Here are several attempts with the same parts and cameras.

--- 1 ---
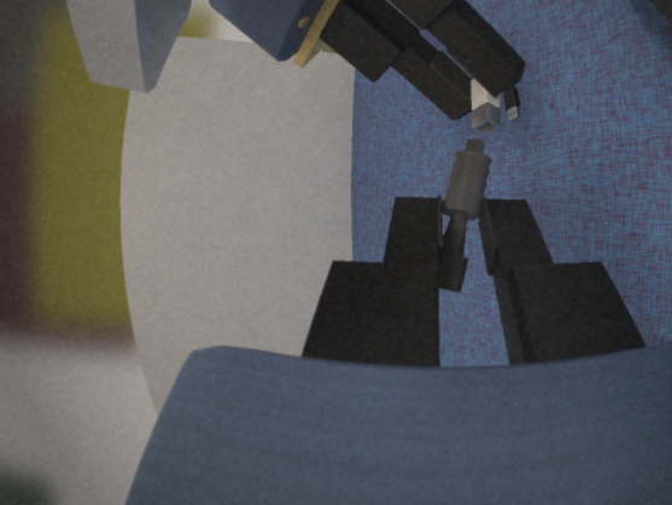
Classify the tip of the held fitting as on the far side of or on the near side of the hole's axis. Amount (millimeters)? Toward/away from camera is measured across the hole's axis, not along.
near side, 4.3 mm

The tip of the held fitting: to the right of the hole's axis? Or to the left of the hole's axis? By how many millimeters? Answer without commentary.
left, 3.7 mm
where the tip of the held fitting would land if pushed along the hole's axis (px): x=476, y=121

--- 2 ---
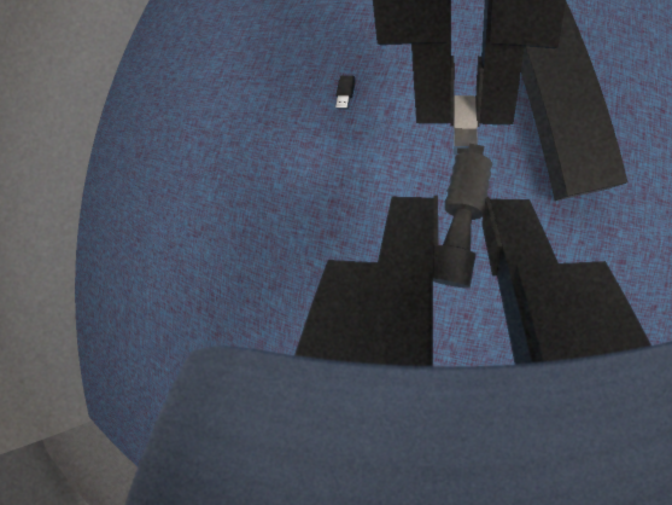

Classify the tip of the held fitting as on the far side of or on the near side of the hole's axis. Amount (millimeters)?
near side, 6.2 mm

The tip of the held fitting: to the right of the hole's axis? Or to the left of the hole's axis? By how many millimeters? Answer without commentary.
right, 4.1 mm
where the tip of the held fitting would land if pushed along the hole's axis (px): x=476, y=143

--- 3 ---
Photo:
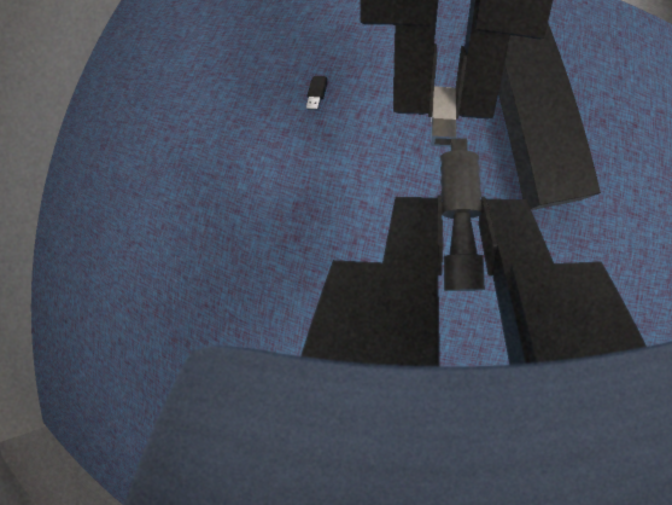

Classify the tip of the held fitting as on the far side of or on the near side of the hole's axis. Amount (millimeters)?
near side, 4.1 mm

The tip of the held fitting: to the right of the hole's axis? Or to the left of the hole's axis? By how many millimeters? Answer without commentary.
right, 5.6 mm
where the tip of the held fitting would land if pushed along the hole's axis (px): x=458, y=135

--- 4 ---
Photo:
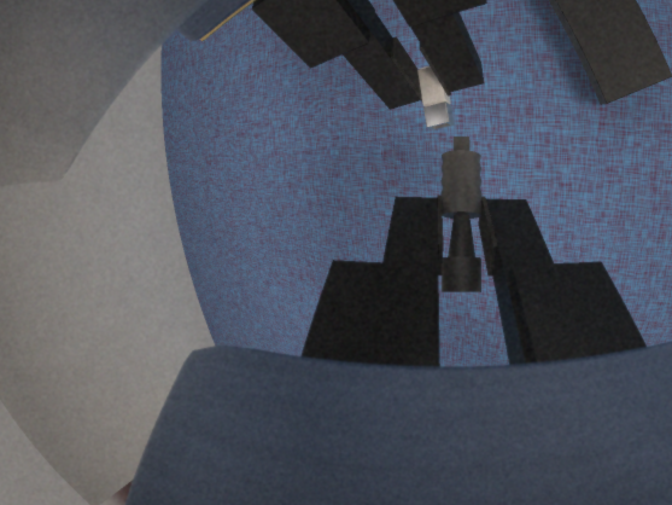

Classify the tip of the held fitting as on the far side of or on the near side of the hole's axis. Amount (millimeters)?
near side, 7.2 mm

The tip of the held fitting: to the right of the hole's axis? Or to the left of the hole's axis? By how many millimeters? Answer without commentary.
right, 6.3 mm
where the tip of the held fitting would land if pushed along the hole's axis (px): x=457, y=118

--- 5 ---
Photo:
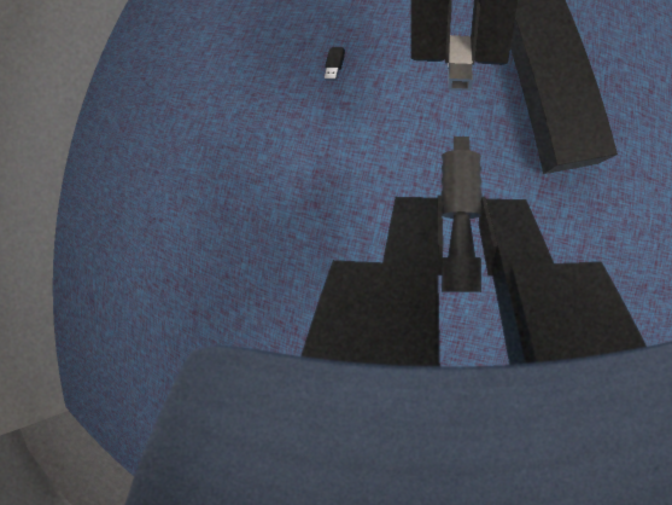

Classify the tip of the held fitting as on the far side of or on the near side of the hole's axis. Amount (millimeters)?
0.0 mm

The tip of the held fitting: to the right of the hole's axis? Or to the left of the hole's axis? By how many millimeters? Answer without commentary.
0.0 mm
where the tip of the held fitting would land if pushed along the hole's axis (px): x=460, y=84

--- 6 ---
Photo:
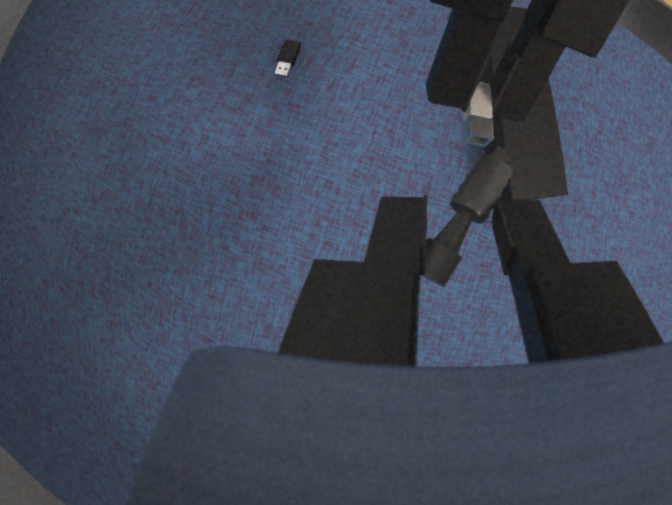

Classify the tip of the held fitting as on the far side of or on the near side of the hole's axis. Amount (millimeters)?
far side, 3.2 mm

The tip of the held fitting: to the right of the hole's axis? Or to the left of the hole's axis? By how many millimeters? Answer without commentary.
right, 8.7 mm
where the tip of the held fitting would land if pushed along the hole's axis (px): x=502, y=143

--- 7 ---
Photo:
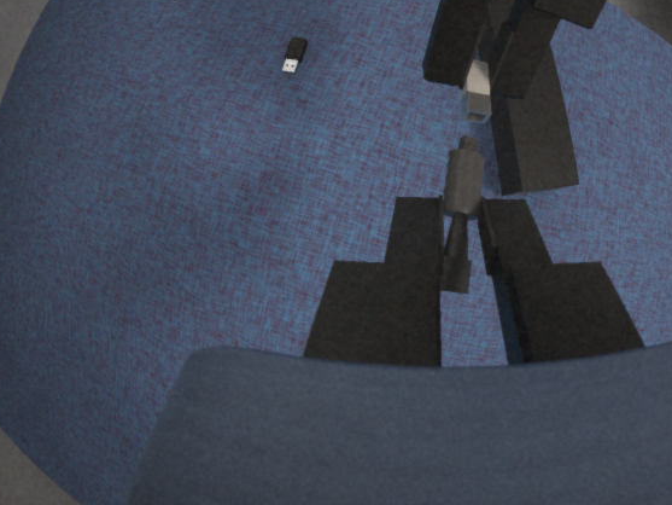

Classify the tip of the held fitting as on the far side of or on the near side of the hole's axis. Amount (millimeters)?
far side, 3.2 mm

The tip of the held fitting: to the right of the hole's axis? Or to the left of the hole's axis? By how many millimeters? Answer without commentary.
left, 2.7 mm
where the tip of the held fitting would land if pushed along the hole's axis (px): x=468, y=121
